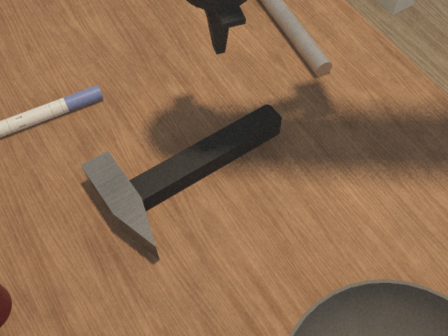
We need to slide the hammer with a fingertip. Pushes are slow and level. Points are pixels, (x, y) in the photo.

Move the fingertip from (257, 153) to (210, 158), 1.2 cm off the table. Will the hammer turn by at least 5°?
Yes
